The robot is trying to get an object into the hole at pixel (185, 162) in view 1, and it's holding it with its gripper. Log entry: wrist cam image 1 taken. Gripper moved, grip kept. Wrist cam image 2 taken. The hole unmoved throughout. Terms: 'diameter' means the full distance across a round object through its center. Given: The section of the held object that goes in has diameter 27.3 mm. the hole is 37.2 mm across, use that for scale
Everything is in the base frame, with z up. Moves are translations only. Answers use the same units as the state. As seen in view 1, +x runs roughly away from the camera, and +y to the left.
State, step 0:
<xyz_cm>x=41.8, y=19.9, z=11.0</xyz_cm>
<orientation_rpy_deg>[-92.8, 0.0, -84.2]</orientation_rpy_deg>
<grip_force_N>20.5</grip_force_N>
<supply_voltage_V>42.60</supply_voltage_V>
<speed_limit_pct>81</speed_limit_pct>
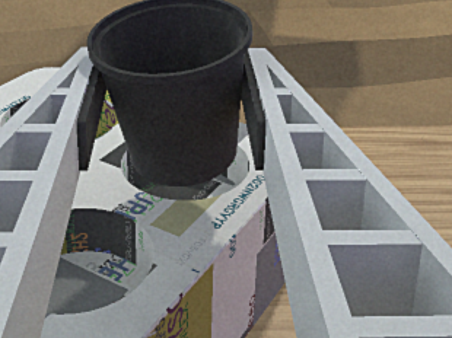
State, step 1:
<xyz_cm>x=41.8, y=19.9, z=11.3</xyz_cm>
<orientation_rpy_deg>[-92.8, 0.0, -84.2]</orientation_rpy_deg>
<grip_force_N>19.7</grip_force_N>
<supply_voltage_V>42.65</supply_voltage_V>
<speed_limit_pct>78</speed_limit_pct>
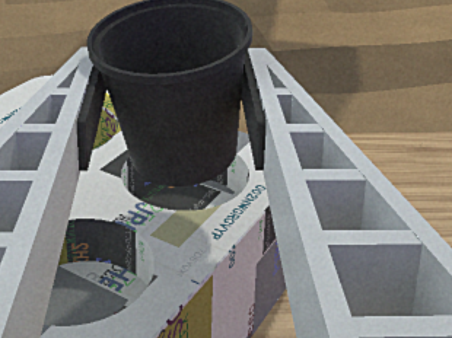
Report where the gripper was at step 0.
x=41.8, y=19.9, z=11.0
